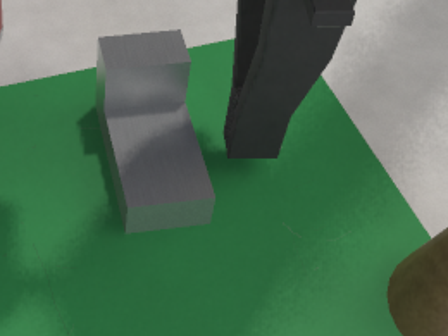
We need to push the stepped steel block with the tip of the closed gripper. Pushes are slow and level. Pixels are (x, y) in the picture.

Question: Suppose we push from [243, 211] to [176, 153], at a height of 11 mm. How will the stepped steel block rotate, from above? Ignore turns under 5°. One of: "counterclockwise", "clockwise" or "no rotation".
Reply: clockwise
